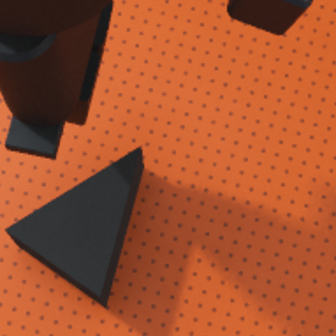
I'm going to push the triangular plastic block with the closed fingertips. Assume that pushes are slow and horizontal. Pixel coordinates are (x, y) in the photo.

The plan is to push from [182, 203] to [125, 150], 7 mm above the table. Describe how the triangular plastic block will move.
It slides, and turns counterclockwise by about 25° (seen from above).
